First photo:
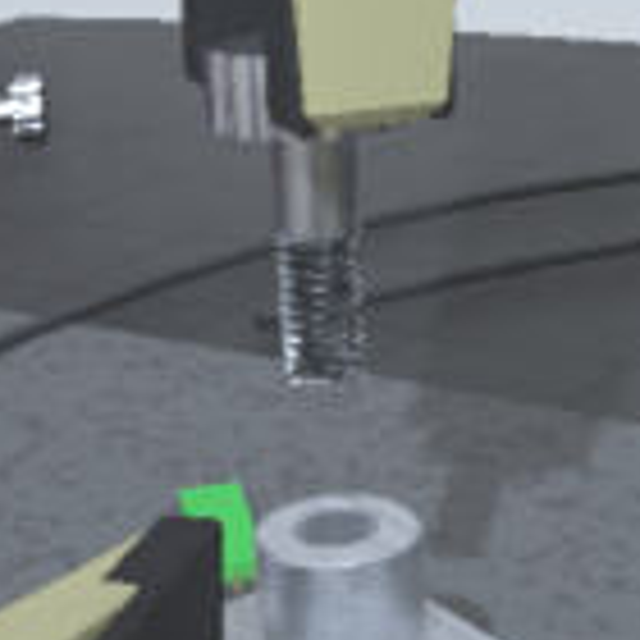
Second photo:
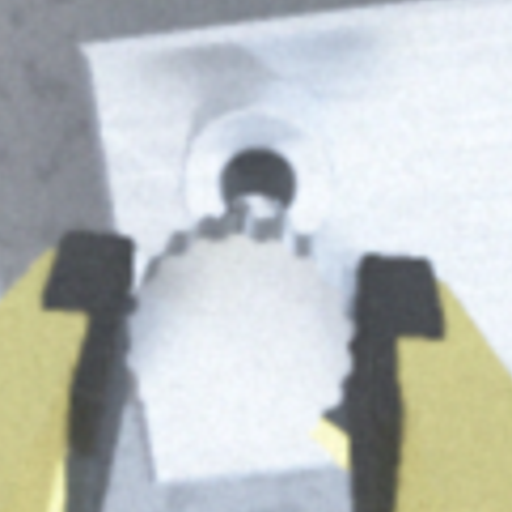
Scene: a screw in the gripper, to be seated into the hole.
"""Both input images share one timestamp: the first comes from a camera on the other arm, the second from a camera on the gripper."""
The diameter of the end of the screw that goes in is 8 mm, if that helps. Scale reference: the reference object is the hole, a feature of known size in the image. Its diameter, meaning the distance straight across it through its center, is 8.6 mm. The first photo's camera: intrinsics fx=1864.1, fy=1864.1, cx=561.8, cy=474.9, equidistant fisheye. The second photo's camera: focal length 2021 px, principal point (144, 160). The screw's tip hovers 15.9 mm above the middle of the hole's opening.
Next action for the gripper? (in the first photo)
It's lined up and straight, so guide it straight in.
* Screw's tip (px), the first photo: (325, 374)
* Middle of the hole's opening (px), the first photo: (336, 527)
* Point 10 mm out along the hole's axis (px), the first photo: (329, 432)
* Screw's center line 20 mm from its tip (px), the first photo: (315, 166)
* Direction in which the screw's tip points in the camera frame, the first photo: [0.01, 0.93, 0.36]
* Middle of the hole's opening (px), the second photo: (257, 185)
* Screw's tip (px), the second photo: (255, 233)
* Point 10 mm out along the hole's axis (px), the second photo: (256, 214)
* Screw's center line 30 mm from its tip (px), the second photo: (240, 338)
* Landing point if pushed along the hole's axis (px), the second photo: (257, 185)
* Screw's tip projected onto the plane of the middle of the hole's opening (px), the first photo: (336, 527)
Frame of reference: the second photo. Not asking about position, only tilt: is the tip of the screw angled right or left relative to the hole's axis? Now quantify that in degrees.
Right, 1°
